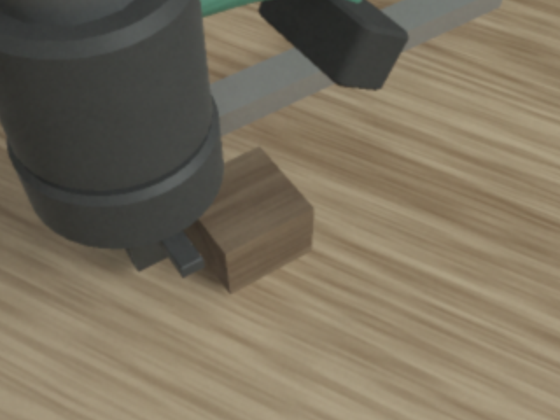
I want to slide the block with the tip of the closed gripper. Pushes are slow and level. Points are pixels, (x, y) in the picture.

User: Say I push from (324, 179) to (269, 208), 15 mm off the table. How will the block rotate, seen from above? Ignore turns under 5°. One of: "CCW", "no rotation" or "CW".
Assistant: no rotation

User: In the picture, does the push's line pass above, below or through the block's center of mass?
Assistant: Through it

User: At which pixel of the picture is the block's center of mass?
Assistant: (245, 219)
